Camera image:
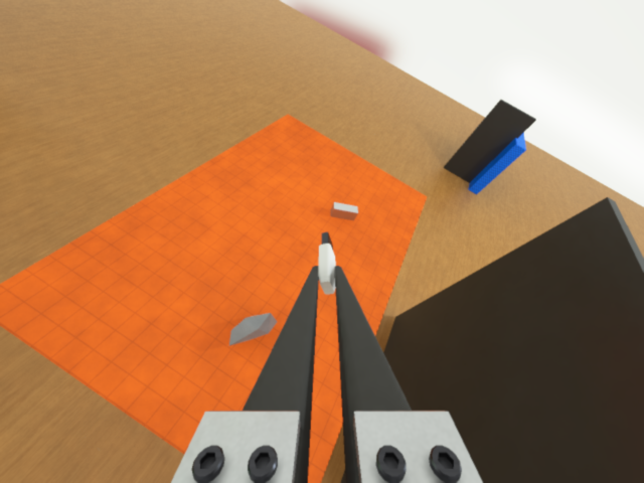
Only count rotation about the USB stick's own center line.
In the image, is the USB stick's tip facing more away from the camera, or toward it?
away
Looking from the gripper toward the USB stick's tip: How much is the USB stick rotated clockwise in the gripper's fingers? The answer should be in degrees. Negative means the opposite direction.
-15.6
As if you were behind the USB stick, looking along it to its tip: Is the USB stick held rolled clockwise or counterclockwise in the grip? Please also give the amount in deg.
counterclockwise, 15.6°
